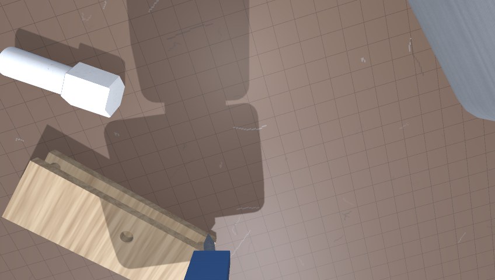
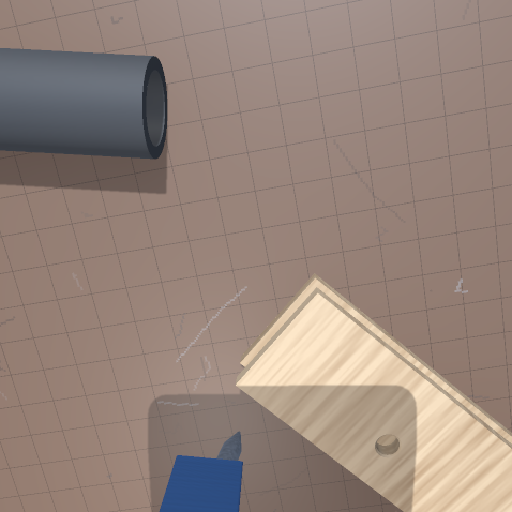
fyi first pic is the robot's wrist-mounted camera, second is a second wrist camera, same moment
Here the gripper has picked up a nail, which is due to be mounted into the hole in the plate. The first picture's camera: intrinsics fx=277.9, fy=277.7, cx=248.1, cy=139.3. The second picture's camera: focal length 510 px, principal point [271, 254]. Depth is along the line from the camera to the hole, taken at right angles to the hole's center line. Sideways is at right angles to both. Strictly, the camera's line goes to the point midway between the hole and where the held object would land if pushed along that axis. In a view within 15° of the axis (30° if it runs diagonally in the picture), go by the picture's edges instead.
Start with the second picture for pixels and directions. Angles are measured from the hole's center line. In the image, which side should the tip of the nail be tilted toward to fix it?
Left

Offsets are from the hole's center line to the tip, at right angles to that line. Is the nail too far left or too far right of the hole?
left

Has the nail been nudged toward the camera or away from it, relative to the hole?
Toward it
